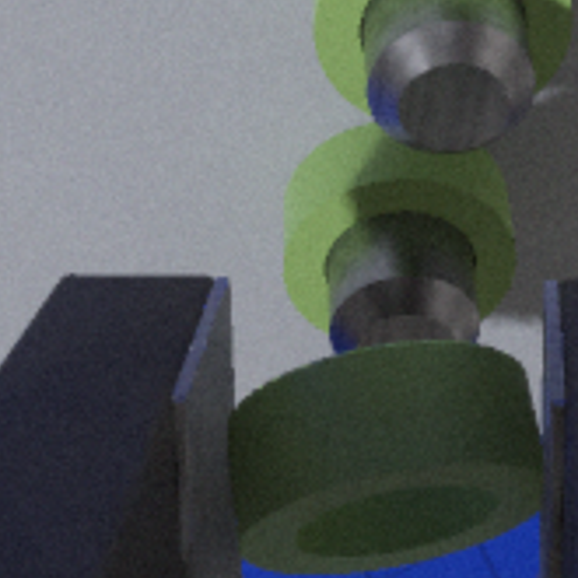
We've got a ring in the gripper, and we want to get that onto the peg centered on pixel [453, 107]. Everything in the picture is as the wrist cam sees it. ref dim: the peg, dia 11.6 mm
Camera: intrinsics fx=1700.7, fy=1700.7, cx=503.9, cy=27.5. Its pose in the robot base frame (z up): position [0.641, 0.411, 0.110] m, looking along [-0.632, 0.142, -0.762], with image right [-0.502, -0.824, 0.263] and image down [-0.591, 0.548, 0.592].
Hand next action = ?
Swing the ring's back end 5° left and 21° toward the camera, pivoting on its leading end. Shift the ring 6.5 mm right and 7.4 mm toward the camera. Then slide it straight on.
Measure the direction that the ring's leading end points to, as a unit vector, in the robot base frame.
[0.26, -0.21, -0.94]
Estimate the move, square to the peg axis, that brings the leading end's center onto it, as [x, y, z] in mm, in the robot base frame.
[3.3, -9.3, 0.8]
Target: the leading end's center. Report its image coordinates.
(377, 402)
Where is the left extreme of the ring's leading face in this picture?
(225, 431)
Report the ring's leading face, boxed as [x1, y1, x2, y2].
[224, 338, 525, 459]
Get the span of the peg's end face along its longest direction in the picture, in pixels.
112
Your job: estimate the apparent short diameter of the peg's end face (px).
87
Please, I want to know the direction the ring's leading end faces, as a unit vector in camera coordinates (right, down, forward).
[-0.20, -0.83, 0.52]
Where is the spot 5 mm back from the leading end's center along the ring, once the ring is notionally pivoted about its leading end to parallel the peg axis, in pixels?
(380, 467)
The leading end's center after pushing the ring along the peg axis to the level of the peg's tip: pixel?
(366, 199)
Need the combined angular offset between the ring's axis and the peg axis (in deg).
22
